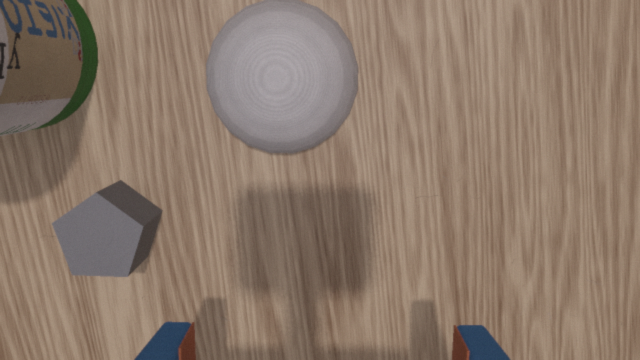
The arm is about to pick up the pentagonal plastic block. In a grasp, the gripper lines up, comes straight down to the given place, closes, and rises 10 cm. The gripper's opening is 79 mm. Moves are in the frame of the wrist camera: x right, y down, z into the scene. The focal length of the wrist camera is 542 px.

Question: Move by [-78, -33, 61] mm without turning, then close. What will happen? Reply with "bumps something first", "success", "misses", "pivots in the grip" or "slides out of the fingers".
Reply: success

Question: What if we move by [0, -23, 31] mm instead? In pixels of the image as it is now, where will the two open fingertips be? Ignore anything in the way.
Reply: [214, 260] and [431, 262]

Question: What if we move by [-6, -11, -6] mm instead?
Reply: [172, 319] and [437, 322]
